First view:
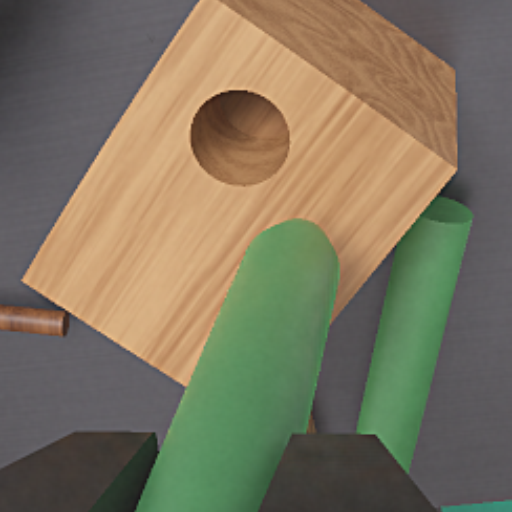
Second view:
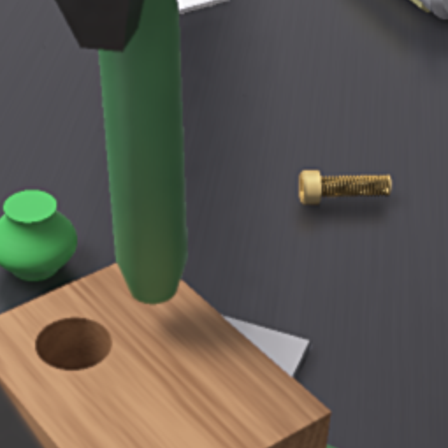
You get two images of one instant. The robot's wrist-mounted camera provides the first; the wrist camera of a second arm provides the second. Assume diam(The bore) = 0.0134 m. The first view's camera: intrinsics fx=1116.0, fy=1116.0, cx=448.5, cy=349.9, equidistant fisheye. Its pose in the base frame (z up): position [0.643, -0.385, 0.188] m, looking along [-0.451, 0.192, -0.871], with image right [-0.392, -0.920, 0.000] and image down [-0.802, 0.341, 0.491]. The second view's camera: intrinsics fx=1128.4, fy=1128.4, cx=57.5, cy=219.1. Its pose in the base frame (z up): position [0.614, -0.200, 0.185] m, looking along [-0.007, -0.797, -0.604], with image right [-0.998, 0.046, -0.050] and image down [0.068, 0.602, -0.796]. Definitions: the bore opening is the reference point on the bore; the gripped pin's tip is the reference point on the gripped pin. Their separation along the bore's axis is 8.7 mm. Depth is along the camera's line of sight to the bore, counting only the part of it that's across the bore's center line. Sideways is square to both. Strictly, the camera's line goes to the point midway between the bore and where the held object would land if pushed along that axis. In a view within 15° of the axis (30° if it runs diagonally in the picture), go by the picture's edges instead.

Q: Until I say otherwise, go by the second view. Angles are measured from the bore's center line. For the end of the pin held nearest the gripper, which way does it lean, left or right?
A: left

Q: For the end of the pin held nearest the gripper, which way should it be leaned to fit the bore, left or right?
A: right

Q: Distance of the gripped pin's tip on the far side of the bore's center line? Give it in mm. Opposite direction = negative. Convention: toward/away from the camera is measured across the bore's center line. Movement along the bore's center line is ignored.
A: 3.8

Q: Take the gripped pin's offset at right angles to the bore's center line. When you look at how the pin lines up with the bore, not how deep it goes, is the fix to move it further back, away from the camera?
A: No

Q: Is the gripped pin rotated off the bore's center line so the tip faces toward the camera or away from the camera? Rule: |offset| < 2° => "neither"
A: neither

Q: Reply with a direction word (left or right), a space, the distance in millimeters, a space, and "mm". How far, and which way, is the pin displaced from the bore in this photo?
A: right 14.0 mm

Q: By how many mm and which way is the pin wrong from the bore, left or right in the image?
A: 14.0 mm right
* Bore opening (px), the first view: [239, 138]
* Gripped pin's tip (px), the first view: [298, 248]
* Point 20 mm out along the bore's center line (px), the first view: [209, 194]
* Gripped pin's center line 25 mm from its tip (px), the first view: [270, 334]
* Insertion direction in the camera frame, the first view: [0.00, -0.49, 0.87]
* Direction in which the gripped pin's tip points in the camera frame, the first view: [0.00, -0.45, 0.89]
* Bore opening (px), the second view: [73, 343]
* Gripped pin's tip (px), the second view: [153, 288]
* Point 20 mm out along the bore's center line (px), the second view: [68, 253]
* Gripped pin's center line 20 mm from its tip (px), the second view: [147, 192]
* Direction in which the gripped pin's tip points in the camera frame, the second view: [0.10, 0.80, 0.59]
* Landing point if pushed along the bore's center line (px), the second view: [153, 326]
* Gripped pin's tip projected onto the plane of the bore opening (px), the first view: [306, 221]

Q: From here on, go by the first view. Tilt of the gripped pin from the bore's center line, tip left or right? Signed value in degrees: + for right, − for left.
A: 1
